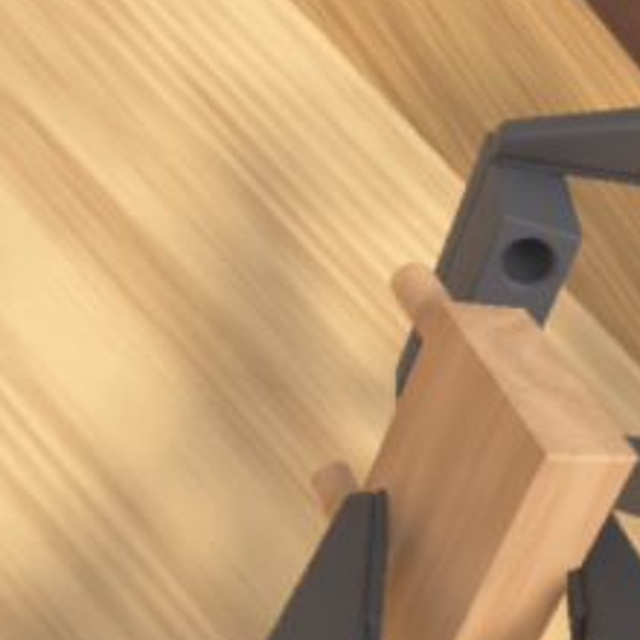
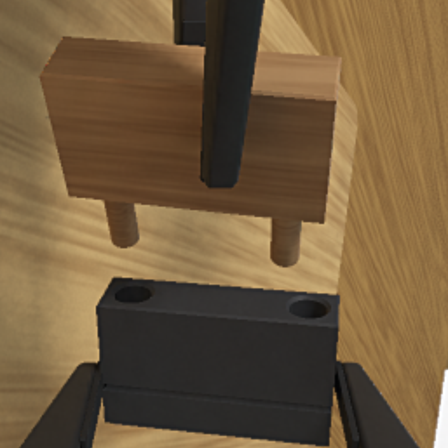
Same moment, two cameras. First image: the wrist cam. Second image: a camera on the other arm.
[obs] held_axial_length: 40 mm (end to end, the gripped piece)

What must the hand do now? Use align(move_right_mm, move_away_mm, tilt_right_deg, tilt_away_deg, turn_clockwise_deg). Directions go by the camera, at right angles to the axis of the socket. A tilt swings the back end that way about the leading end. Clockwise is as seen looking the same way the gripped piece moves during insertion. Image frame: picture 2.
align(2.7, -13.9, 2, 21, -2)
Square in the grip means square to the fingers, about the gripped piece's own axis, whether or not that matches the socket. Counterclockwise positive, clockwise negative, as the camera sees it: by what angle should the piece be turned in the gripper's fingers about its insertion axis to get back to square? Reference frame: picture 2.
24.1°
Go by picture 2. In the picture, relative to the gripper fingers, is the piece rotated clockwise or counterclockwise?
It's rotated clockwise.
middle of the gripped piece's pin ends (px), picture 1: (367, 379)
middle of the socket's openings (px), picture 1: (485, 364)
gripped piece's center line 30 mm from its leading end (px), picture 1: (468, 557)
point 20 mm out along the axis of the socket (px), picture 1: (498, 467)
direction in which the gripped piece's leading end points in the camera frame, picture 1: [-0.41, -0.55, 0.73]
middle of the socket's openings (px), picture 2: (219, 299)
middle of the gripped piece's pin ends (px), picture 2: (203, 249)
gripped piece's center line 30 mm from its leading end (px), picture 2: (194, 117)
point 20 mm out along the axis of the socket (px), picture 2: (219, 187)
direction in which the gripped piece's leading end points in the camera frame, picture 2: [0.03, 0.69, 0.72]
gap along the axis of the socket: 2.2 mm
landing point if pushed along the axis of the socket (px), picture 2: (204, 259)
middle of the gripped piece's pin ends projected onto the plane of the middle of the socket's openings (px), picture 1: (368, 369)
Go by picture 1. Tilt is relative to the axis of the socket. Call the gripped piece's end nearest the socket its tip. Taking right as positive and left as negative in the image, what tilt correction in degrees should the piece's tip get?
20.2°
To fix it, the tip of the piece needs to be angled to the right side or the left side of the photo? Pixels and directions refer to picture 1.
It needs to be angled to the right side.
